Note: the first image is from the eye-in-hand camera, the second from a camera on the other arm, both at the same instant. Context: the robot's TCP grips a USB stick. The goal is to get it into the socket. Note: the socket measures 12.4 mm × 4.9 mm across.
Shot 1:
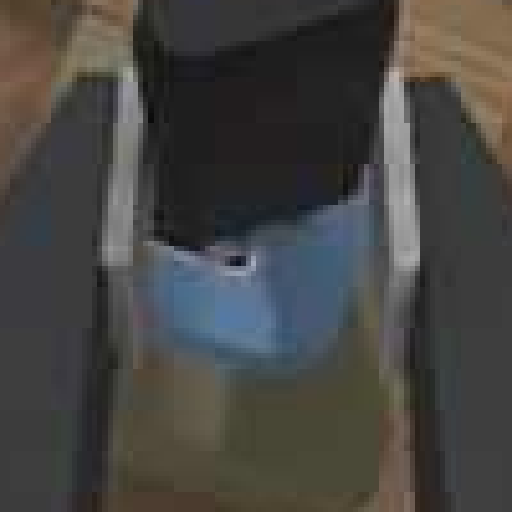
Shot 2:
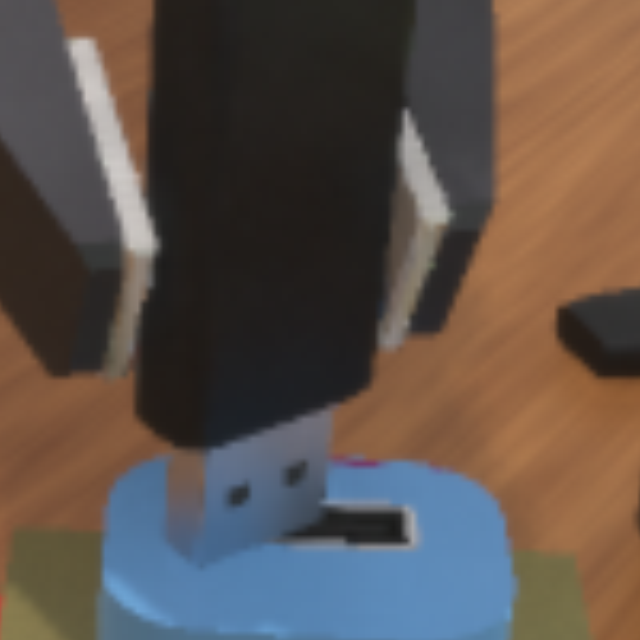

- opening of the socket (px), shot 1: [192, 228]
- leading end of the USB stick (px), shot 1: [258, 228]
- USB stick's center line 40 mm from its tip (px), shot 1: [265, 56]
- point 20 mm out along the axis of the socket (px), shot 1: [184, 166]
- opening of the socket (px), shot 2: [324, 524]
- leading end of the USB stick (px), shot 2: [243, 531]
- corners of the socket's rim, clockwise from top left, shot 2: [242, 503], [405, 510], [408, 546], [242, 538]
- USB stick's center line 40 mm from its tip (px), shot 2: [283, 45]
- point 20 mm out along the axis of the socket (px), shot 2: [344, 292]
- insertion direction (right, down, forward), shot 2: [0.04, 0.84, 0.54]
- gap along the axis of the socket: 0.3 mm
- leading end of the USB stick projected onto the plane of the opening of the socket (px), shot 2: [242, 535]
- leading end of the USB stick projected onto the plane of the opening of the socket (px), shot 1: [258, 229]

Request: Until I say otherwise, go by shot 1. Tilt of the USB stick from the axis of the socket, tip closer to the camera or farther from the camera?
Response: closer

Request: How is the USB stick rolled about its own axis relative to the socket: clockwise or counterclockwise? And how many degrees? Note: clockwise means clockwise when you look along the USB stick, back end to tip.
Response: counterclockwise, 37°

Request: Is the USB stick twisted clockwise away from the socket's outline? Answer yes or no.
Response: No

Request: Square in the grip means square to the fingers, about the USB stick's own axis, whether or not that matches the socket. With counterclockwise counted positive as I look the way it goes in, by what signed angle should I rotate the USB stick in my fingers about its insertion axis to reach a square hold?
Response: -19°

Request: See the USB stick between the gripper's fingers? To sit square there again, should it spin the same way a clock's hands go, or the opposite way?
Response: It should spin the same way as a clock's hands, by 19°.
